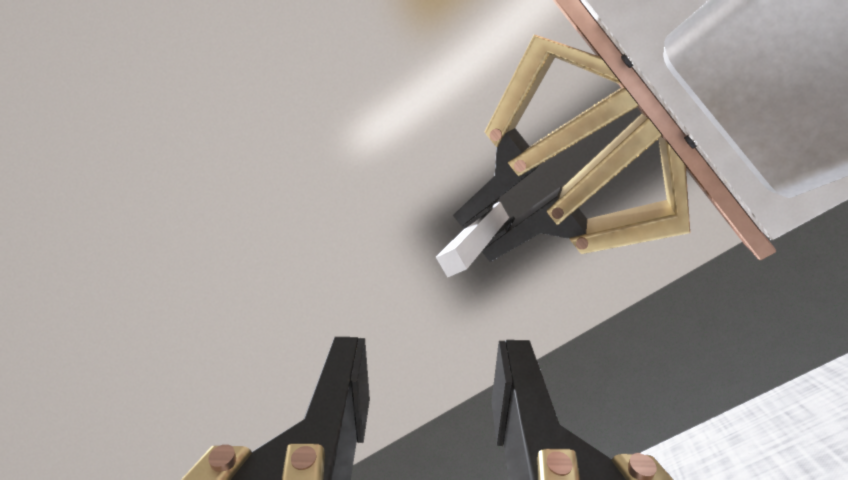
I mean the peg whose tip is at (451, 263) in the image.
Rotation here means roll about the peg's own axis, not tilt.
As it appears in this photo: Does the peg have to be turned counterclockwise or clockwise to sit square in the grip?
Counterclockwise

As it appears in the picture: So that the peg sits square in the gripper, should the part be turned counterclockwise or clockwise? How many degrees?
9.8° counterclockwise

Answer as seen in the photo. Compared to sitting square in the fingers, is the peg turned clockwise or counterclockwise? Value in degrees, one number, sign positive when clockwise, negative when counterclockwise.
9.8
